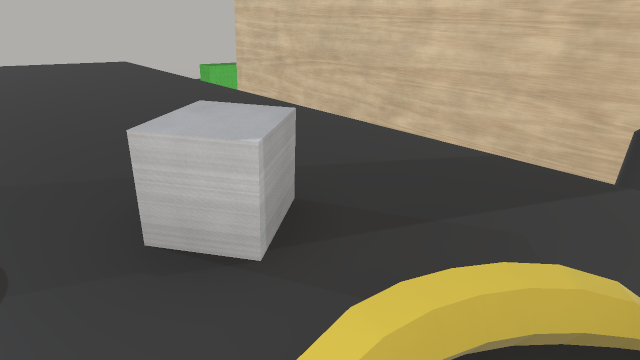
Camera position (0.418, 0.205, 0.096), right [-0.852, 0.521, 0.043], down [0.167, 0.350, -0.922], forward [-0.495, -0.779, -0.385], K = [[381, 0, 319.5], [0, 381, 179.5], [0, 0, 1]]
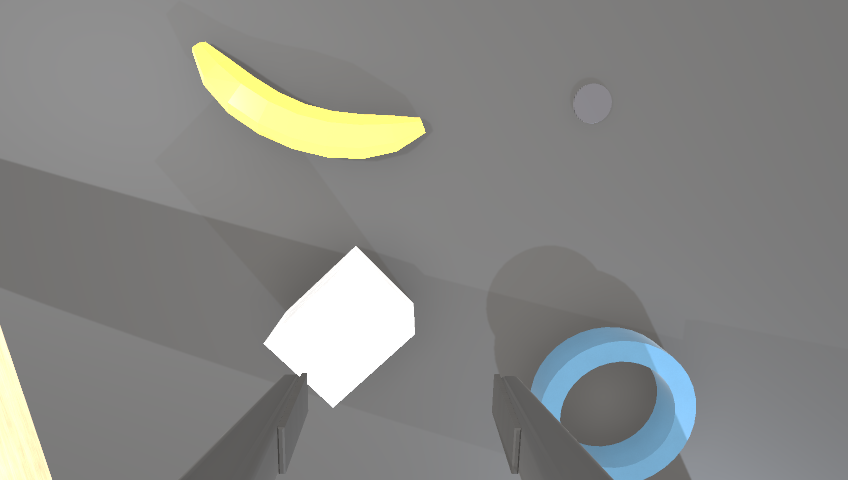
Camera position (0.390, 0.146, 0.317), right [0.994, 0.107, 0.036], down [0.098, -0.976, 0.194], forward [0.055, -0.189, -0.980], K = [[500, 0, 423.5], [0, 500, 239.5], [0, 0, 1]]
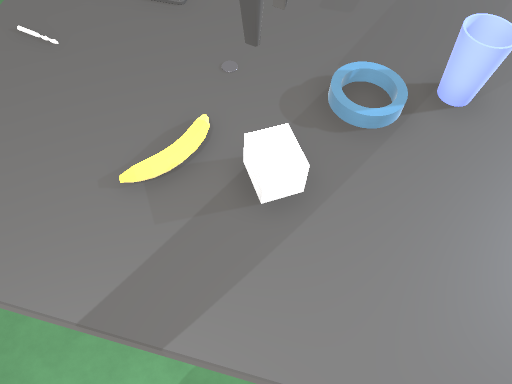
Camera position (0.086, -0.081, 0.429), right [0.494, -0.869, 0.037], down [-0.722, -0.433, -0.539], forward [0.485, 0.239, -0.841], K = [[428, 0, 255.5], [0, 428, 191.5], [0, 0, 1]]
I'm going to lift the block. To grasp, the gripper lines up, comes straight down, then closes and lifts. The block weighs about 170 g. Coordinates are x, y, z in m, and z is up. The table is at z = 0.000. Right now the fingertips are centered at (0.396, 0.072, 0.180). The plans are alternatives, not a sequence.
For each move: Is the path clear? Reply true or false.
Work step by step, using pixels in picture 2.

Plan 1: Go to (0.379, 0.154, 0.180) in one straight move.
Path of the gripper's tip: (401, 392) to (368, 106)
Height above the table: 0.180 m to 0.180 m
Nothing is in the way.
Answer: true

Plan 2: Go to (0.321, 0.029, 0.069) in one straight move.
Path of the gripper's tip: (401, 392) to (251, 352)
Height above the table: 0.180 m to 0.069 m
Nothing is in the way.
Answer: true

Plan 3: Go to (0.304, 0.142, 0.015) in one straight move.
Path of the gripper's tip: (401, 392) to (258, 131)
Height above the table: 0.180 m to 0.015 m
After 0.191 m, a finger hits the banana at (311, 129).
Answer: false

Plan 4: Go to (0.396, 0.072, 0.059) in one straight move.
Path of the gripper's tip: (401, 392) to (403, 281)
Height above the table: 0.180 m to 0.059 m
Nothing is in the way.
Answer: true
